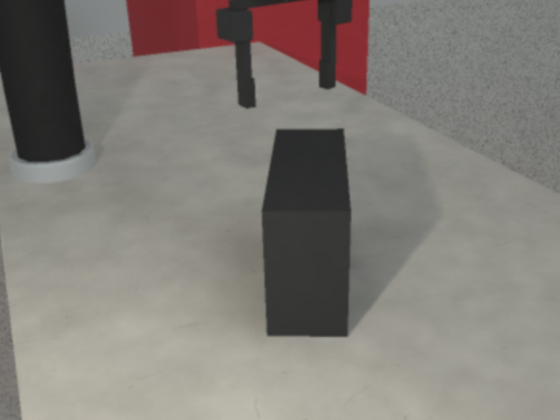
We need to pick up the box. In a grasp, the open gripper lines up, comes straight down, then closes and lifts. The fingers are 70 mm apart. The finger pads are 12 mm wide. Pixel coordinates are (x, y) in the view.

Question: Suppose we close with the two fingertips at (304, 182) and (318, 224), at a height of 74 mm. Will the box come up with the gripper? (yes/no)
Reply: no
